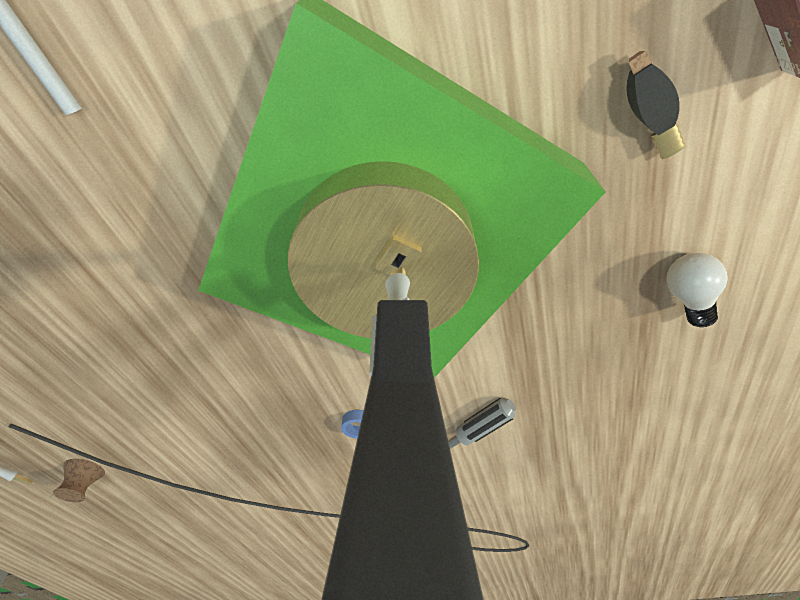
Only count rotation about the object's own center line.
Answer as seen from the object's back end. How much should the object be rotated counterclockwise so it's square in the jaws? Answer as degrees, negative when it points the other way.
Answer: -31
